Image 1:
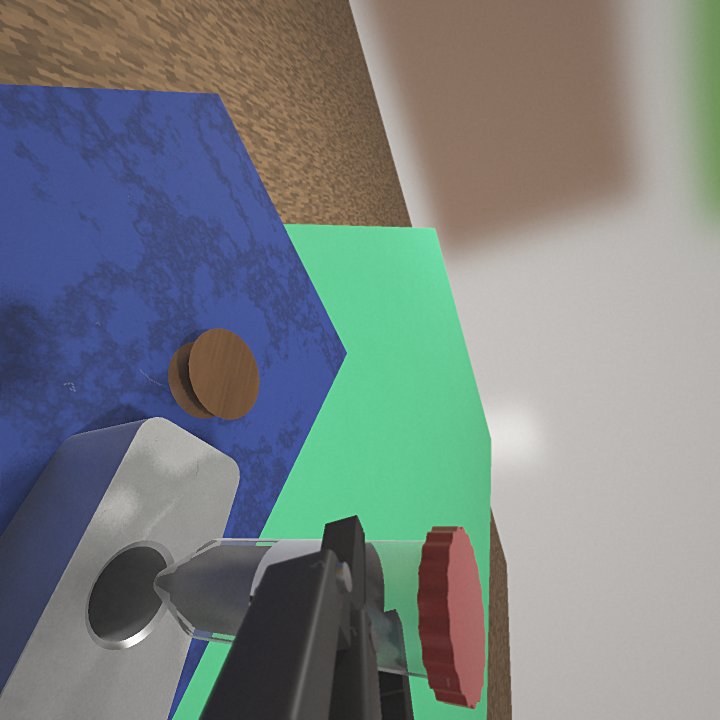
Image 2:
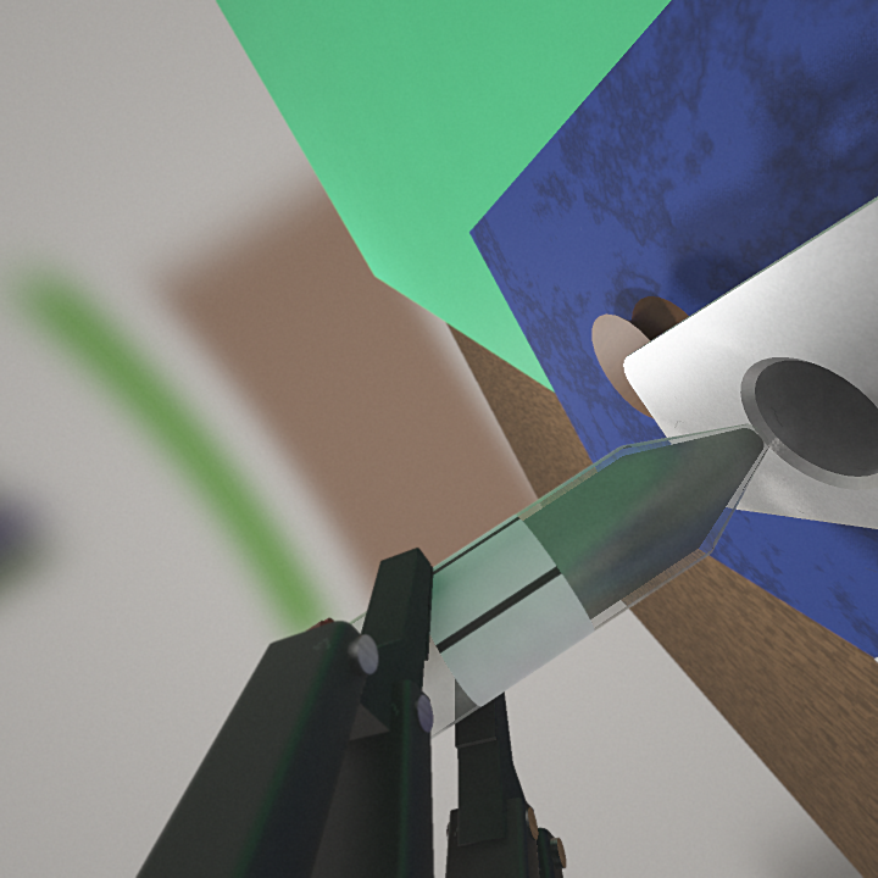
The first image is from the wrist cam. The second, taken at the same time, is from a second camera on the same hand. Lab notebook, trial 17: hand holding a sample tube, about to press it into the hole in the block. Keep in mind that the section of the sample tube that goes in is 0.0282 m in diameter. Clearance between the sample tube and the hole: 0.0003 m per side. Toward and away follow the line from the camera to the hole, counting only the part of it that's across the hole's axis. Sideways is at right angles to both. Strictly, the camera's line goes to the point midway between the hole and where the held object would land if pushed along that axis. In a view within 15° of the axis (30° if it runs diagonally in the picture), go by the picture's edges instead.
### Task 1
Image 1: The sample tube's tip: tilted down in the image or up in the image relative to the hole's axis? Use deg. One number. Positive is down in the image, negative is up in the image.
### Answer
-1

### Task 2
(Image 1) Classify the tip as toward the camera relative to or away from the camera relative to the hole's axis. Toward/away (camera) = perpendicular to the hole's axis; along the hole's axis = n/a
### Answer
away

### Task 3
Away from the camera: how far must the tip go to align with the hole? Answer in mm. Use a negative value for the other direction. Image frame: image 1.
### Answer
-2.9

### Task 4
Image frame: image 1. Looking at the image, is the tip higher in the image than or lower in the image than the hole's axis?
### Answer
higher

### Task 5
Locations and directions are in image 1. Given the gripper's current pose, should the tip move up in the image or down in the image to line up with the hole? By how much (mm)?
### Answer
down, 3.6 mm
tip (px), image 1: (162, 581)
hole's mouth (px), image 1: (135, 591)
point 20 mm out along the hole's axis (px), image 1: (174, 594)
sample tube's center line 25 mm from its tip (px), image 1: (213, 585)
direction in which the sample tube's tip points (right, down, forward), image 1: [-0.89, 0.19, 0.41]
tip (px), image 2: (754, 437)
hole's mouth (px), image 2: (808, 424)
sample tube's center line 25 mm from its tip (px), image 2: (661, 498)
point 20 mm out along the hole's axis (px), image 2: (729, 475)
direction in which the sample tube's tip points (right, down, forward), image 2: [0.84, -0.54, 0.04]
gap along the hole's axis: 8.7 mm
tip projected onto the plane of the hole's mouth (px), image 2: (787, 416)
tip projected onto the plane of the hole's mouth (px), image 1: (146, 580)

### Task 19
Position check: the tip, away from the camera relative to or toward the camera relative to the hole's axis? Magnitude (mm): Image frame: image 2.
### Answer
away, 2.9 mm

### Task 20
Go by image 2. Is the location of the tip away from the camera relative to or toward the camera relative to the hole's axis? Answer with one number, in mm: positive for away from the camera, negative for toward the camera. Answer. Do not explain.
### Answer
2.9
